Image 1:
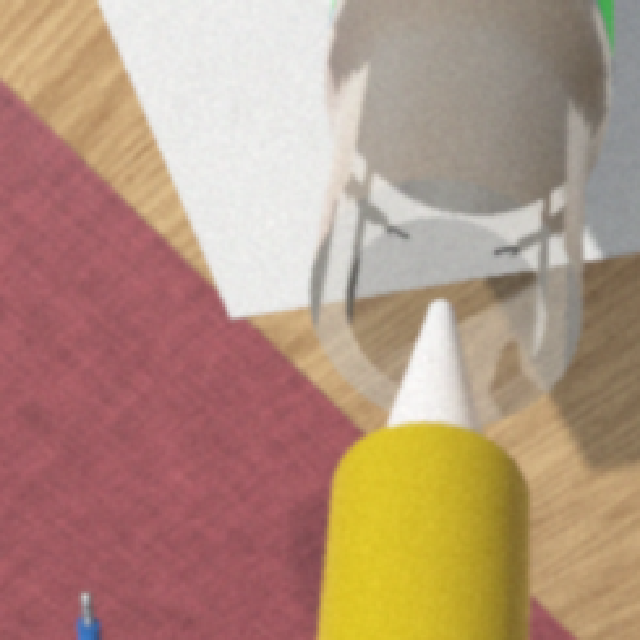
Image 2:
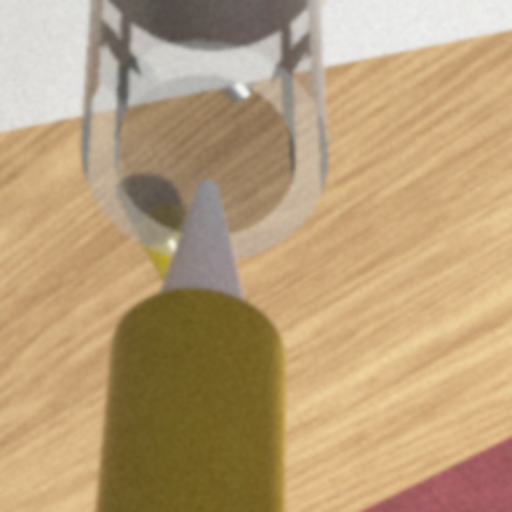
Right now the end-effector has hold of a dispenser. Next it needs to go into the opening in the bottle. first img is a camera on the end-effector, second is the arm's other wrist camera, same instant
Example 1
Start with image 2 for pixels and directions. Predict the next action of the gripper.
It's lined up and straight, so push it straight in.
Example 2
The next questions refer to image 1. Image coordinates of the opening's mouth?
x=445, y=313
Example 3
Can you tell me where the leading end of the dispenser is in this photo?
x=441, y=311
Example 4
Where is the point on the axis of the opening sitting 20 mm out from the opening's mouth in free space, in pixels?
x=431, y=456
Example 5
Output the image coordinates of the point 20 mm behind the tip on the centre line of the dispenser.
x=433, y=463
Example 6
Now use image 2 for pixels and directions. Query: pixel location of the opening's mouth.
x=205, y=161
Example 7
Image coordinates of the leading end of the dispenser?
x=207, y=189
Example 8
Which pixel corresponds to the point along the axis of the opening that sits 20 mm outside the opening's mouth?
x=204, y=302
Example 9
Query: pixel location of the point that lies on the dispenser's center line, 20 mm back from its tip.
x=200, y=325
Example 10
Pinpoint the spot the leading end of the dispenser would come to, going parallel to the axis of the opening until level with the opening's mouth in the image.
x=207, y=175
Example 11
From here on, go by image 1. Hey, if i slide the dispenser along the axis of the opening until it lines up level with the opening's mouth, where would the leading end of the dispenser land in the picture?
x=443, y=296
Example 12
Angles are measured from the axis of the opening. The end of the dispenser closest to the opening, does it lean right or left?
It leans left.
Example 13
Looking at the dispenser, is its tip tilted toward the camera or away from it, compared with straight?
toward
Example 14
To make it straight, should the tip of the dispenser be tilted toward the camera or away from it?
The tip should be tilted 1.8° away from the camera.
